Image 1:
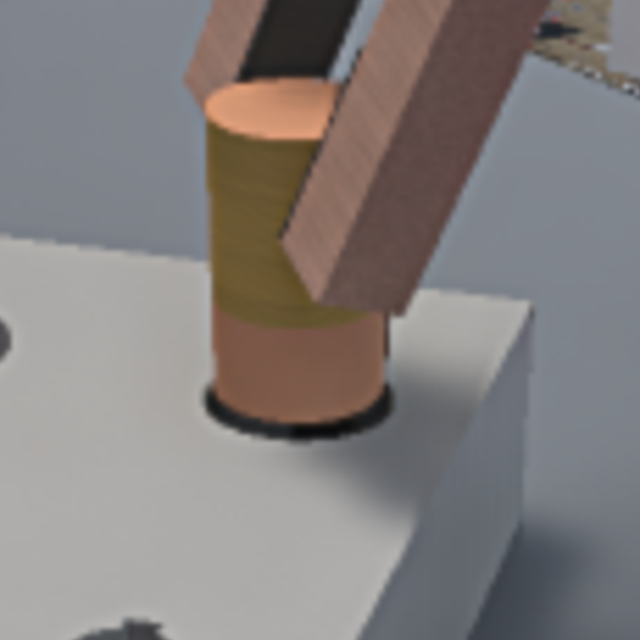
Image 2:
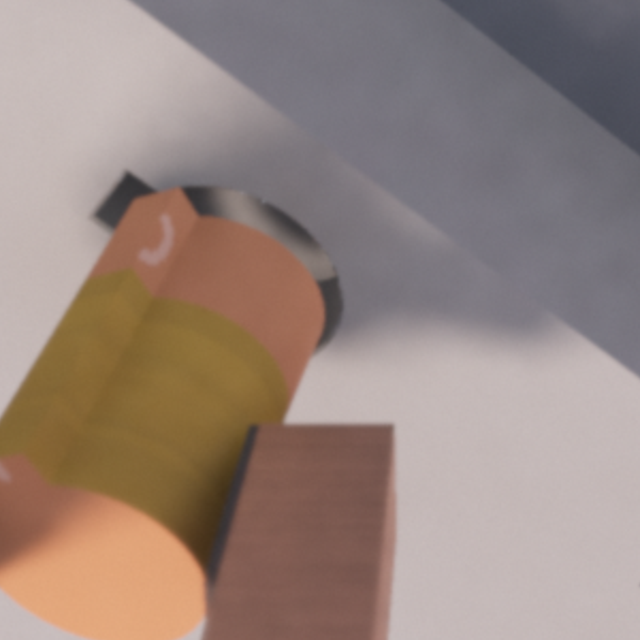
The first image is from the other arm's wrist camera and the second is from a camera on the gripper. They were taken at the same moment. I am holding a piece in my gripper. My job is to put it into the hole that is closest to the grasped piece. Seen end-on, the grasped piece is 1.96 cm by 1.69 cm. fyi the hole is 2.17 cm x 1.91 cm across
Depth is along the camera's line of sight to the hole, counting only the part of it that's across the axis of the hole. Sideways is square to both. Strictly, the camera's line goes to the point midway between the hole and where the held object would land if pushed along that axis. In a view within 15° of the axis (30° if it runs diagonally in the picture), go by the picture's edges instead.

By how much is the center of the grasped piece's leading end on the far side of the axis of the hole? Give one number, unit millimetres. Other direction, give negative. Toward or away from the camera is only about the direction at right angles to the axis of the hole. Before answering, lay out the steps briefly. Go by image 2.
Image 2: leading end at x=226, y=296, hole at x=230, y=281
Image 1: leading end at x=298, y=384, hole at x=299, y=398
Let g be the gap along the axis, d the offset away from image 2's camera, and s the offset to the right in image 2
s ≈ 0.3 mm
In image 2 it looks 1.3 mm out along the axis: 0.71 g + 0.7 d = 1.3
In image 1 it looks -0.1 mm across the axis (right is positive): -0.99 d - 0.12 s = -0.1
Solving: g = 1.8 mm, d = 0.1 mm
=> 0.1

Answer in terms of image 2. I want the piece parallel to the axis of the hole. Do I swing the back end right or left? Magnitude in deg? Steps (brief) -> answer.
Leading end at x=226, y=296
20 mm back along its center line: x=136, y=476
If it were straight, that would be at x=127, y=470
The difference has a component of 10.0 px right
At about 13.87 px/mm, that's 10.0 / 13.87 = 0.7 mm
Its back end leans asin(0.7 / 20) = 2° that way, so its leading end points left
=> 2° left

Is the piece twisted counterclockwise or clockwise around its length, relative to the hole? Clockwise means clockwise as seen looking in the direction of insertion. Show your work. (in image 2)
Across its leading end, its midline runs from x=165, y=206 to x=282, y=379
Matched to the hole, that would run from x=126, y=230 to x=322, y=360
So it's rolled about 29° clockwise
=> clockwise

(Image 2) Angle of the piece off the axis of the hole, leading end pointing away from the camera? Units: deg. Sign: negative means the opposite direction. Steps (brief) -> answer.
If it were straight, the piece would be seen about 46° from end-on
It's seen about 46° from end-on
Its back end leans 46 - 46 = 0°
=> 0
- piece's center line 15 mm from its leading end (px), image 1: x=297, y=243
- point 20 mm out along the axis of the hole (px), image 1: x=299, y=208
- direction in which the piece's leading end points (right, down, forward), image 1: [-0.04, 0.84, 0.55]
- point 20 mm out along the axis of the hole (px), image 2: x=134, y=451
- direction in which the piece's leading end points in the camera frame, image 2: [0.20, -0.61, 0.77]
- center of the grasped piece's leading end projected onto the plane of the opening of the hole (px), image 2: x=233, y=283
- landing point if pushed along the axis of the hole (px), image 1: x=298, y=400
